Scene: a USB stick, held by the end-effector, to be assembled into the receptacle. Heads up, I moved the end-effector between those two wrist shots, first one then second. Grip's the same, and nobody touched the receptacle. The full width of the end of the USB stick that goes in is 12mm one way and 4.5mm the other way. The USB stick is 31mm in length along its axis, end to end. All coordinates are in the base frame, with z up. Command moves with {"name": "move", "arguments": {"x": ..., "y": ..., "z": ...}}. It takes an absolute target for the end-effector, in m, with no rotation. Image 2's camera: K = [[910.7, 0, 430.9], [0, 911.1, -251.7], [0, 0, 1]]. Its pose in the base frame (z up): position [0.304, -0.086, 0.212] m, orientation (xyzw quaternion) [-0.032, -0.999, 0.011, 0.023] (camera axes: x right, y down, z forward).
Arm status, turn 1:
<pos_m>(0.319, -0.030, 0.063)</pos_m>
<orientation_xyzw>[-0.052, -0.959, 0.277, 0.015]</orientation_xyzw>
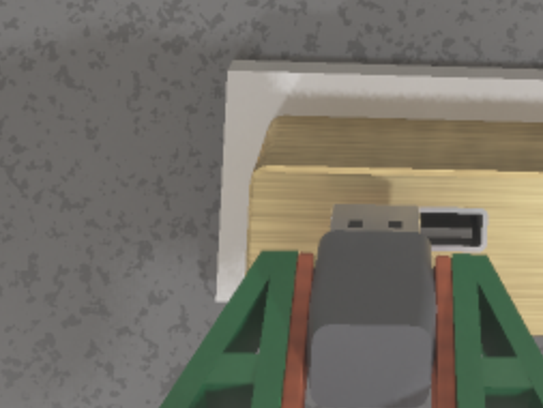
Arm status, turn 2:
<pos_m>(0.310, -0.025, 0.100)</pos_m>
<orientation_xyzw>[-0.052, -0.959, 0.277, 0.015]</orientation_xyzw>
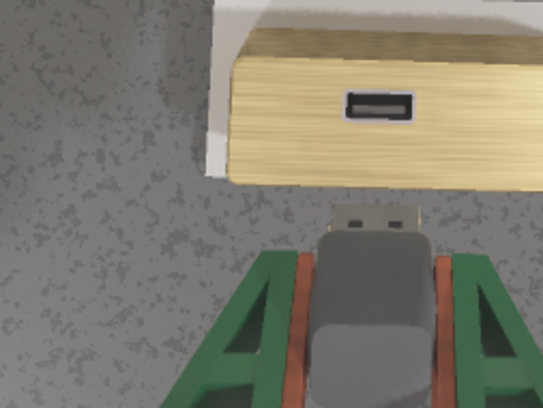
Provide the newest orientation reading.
[-0.052, -0.959, 0.277, 0.015]
